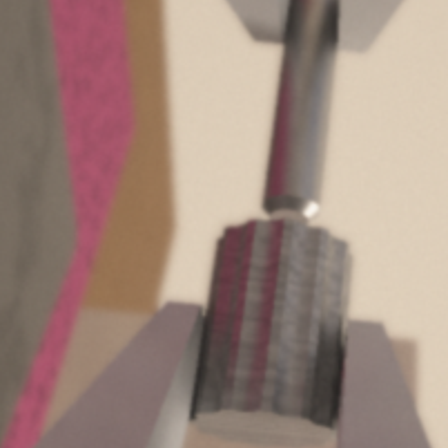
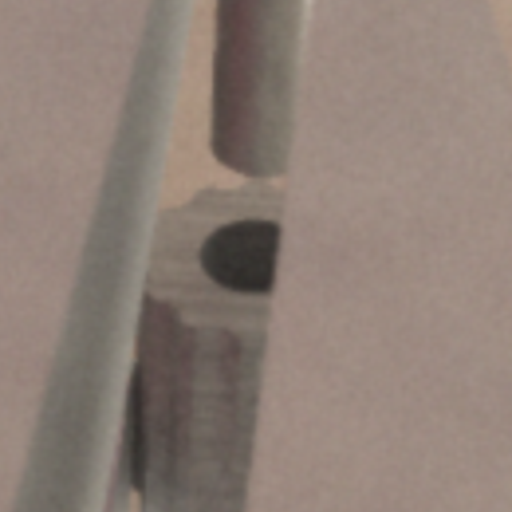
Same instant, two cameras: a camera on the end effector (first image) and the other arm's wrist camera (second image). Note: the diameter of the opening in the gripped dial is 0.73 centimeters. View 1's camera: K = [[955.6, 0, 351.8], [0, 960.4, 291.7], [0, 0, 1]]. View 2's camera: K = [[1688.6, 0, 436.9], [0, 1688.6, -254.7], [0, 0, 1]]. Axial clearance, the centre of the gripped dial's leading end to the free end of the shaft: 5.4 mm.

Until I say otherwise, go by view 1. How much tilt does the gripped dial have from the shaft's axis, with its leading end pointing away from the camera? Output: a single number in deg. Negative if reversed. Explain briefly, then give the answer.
Leading end at (285, 249)
20 mm back along its center line: (263, 424)
If it were straight, that would be at (263, 424)
The difference has a component of 0.0 px away from the camera
At about 2.37 px/mm, that's 0.0 / 2.37 = 0.0 mm
Its tail end leans asin(0.0 / 20) = 0° that way
So: 0

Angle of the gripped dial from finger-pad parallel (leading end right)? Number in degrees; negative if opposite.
0

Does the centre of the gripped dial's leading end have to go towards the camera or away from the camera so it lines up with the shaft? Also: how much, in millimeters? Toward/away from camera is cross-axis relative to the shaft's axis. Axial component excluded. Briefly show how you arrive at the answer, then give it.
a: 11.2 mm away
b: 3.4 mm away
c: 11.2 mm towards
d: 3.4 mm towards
View 1: leading end at (285, 249), shaft at (289, 218)
View 2: leading end at (254, 255), shaft at (261, 157)
Let g be the gap along the axis, d the offset away from view 1's camera, and s the offset to the right in view 1
s ≈ -0.1 mm
In view 1 it looks 3.4 mm out along the axis: 0.9 g + 0.44 d = 3.4
In view 2 it looks 6.4 mm out along the axis: 0.79 g - 0.61 d = 6.4
Solving: g = 5.5 mm, d = -3.4 mm
So: b

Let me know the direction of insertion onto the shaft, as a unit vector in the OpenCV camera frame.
[0.08, -0.92, 0.38]

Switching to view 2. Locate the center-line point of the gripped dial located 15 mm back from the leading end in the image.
(244, 423)

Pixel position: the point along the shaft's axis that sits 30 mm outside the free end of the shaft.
(241, 484)

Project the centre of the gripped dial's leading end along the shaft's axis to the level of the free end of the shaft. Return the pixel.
(258, 189)

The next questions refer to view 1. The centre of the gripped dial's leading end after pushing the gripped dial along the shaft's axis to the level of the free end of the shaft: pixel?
(290, 205)

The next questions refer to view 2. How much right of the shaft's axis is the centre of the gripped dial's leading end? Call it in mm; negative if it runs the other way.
-0.1
